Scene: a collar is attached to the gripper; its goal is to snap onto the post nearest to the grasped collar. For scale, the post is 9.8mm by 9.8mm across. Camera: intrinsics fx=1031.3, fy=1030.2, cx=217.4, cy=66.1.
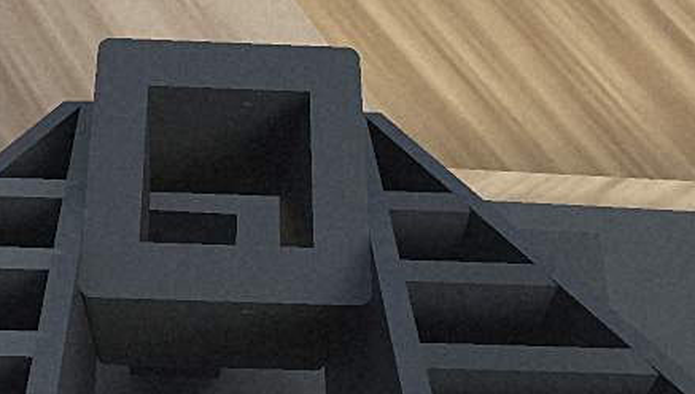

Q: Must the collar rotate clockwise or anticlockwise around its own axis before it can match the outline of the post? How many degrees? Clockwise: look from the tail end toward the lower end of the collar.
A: 1 deg clockwise

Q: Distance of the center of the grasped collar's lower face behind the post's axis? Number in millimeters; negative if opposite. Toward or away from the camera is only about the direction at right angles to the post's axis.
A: 0
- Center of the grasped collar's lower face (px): [213, 256]
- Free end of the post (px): [181, 263]
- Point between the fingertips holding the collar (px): [217, 178]
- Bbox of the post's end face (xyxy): [122, 208, 237, 320]
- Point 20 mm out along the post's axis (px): [186, 182]
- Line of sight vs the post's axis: 17 deg
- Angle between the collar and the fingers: 70 deg
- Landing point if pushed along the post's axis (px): [212, 261]
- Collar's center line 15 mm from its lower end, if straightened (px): [222, 197]
